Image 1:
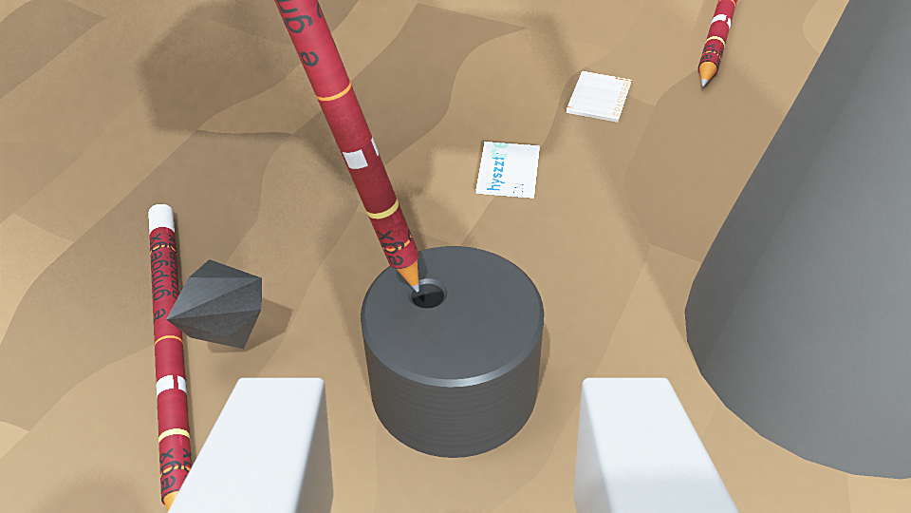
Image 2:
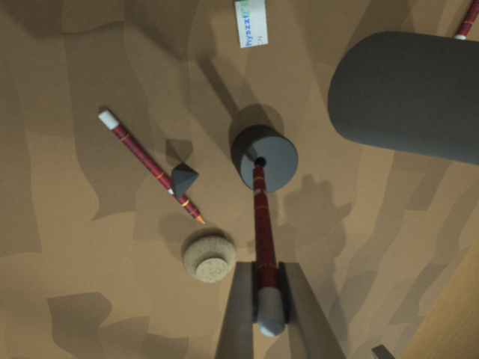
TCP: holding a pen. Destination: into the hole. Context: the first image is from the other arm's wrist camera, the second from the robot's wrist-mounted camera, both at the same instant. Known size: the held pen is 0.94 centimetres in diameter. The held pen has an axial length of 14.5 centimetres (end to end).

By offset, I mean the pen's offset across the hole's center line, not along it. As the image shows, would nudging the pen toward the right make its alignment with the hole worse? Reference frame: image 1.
No
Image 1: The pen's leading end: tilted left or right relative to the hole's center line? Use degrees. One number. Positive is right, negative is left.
+13.9
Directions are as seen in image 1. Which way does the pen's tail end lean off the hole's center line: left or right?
Left
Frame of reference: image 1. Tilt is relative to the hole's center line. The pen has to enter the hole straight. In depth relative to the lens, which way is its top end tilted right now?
Away from the lens
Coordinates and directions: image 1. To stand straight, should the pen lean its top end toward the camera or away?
toward
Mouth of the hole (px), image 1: (427, 293)
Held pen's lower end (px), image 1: (417, 290)
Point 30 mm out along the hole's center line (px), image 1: (423, 223)
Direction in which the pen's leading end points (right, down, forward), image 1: [0.26, 0.72, 0.65]
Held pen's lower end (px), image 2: (257, 165)
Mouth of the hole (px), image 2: (260, 162)
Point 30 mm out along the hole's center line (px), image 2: (271, 176)
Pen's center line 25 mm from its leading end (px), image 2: (258, 177)
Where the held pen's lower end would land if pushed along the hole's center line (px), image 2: (257, 164)
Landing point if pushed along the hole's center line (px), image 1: (417, 294)
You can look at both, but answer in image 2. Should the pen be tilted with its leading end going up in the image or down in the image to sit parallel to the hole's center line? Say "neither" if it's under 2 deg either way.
neither
